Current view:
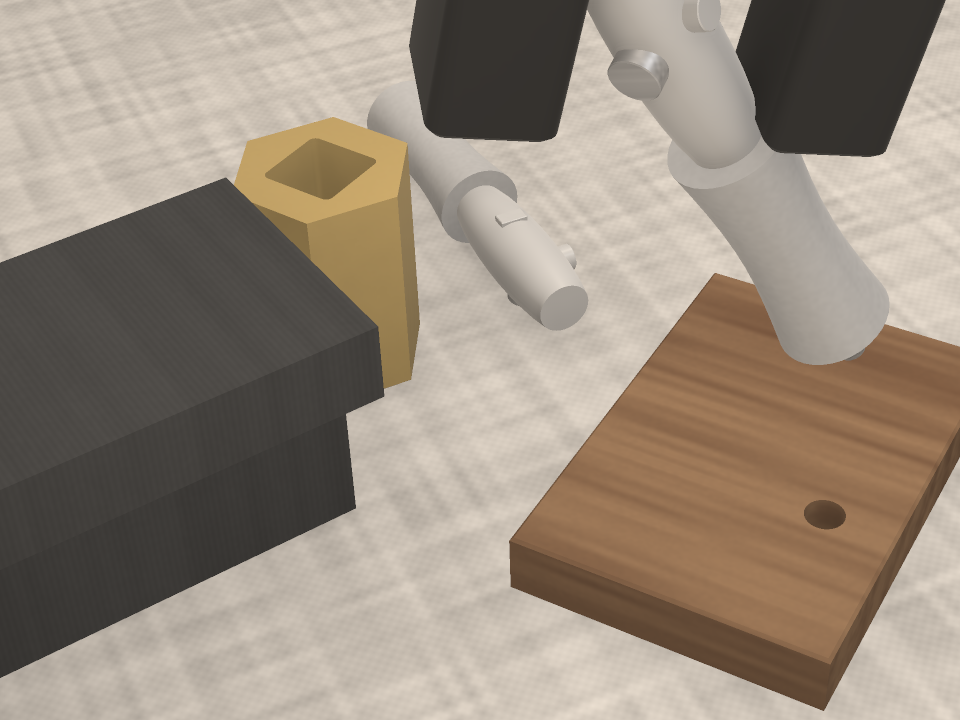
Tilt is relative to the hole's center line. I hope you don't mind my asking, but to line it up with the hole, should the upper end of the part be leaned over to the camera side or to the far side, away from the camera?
Far side
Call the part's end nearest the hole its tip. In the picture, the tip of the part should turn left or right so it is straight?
left
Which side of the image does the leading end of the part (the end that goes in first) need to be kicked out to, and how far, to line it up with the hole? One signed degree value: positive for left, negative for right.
24.6°
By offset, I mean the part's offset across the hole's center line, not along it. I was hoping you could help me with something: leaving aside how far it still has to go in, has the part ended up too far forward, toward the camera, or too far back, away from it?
forward
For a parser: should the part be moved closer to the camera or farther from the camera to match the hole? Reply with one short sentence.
It should be moved farther from the camera.
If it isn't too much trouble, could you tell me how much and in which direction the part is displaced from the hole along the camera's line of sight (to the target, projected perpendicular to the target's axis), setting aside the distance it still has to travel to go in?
1 mm toward the camera
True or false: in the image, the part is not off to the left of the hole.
True
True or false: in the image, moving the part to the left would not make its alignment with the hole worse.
True
